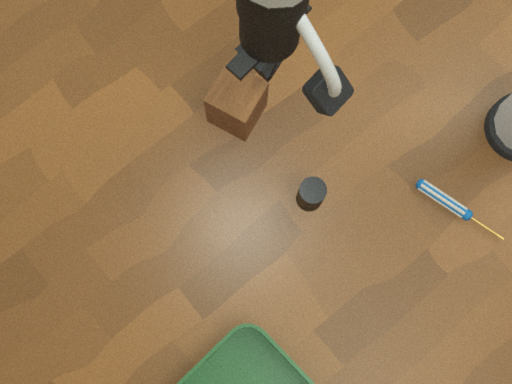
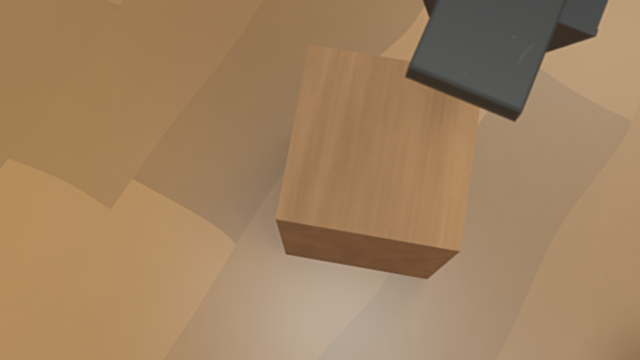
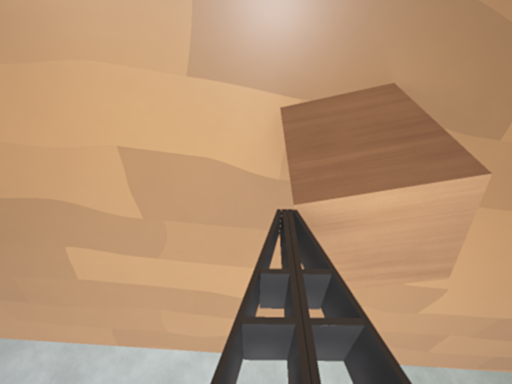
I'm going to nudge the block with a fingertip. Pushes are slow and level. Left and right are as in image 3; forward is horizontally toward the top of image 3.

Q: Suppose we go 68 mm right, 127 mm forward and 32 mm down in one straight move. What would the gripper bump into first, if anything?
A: The block
